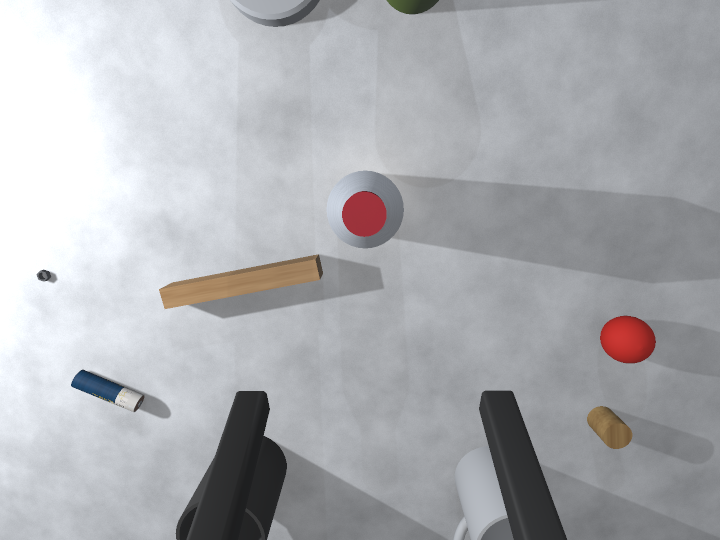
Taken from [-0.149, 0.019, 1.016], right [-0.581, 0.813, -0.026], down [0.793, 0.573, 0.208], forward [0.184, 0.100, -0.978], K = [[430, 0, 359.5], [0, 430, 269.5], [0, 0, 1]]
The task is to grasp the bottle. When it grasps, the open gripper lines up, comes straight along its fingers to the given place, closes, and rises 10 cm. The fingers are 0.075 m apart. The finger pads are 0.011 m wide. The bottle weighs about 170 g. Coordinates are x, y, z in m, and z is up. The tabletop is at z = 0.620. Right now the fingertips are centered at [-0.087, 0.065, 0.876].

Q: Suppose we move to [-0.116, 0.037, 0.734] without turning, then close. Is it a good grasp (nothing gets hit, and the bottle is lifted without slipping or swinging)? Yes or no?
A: No

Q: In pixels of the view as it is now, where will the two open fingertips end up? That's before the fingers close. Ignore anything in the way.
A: [307, 235] and [421, 233]

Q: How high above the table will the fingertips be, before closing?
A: 0.114 m
